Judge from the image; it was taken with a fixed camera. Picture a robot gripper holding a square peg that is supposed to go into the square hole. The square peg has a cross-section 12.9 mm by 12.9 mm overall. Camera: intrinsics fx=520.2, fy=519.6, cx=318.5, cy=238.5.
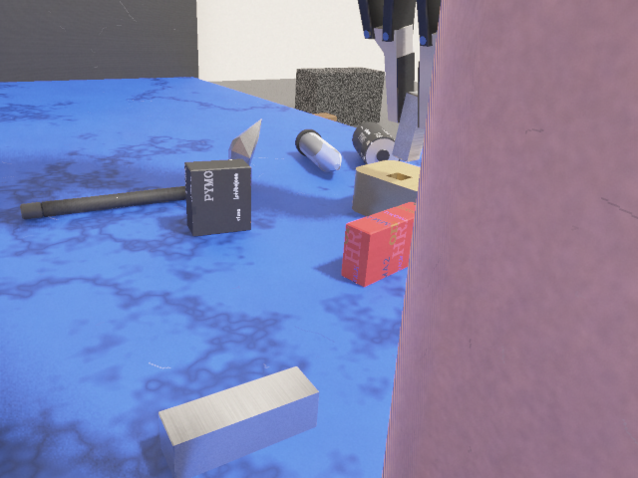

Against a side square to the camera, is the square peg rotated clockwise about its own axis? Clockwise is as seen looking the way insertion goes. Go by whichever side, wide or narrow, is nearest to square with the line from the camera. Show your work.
Across its tip, its midline runs from (398, 154) to (412, 160)
Square to the camera, that would run from (396, 155) to (414, 159)
So it's rolled about 35° clockwise
=> Yes
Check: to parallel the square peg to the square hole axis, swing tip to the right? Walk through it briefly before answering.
Tip at (405, 157)
30 mm back along its center line: (416, 112)
If it were straight, that would be at (411, 111)
The difference has a component of 5.1 px to the right
At about 1.62 px/mm, that's 5.1 / 1.62 = 3.1 mm
Its back end leans asin(3.1 / 30) = 6° that way, so its tip points to the left
=> Yes
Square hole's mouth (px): (399, 176)
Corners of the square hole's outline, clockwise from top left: (385, 175), (397, 172), (412, 177), (401, 180)
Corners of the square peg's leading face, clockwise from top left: (393, 155), (404, 153), (417, 159), (406, 162)
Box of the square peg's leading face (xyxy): [393, 153, 417, 162]
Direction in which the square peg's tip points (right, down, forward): [-0.15, 0.86, 0.48]
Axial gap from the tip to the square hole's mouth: 15.0 mm
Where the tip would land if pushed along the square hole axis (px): (402, 179)
